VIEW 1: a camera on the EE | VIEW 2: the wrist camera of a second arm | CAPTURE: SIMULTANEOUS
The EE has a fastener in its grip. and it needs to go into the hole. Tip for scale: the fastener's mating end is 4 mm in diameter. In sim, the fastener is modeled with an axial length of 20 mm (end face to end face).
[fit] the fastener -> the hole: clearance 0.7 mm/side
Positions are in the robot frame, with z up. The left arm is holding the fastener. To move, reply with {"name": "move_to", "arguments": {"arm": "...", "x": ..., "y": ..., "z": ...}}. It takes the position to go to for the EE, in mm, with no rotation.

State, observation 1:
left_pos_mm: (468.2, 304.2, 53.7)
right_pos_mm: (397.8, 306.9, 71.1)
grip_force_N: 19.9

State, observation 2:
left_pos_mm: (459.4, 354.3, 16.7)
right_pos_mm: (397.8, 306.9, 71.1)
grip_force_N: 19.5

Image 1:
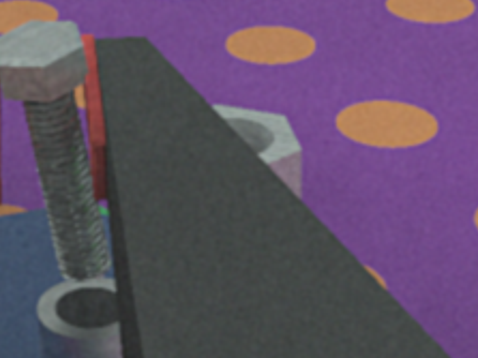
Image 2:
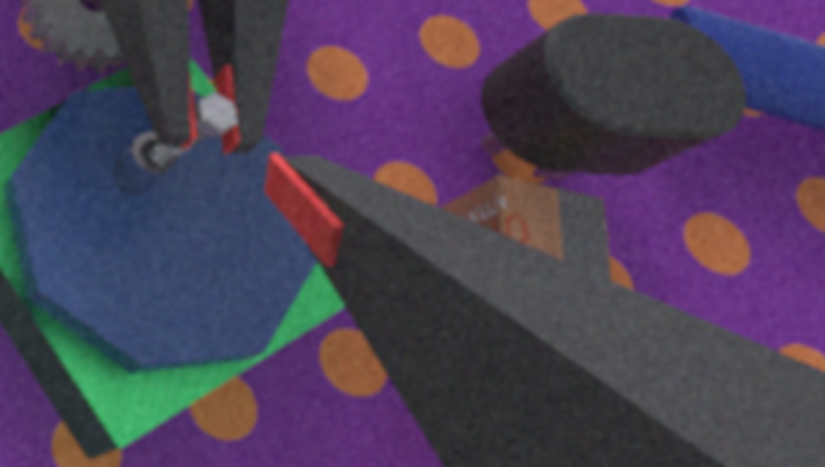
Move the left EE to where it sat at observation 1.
{"name": "move_to", "arguments": {"arm": "left", "x": 468.2, "y": 304.2, "z": 53.7}}
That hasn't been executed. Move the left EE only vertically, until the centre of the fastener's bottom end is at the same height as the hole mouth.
{"name": "move_to", "arguments": {"arm": "left", "x": 459.4, "y": 354.3, "z": 14.3}}
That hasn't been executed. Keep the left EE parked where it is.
{"name": "move_to", "arguments": {"arm": "left", "x": 459.4, "y": 354.3, "z": 16.7}}
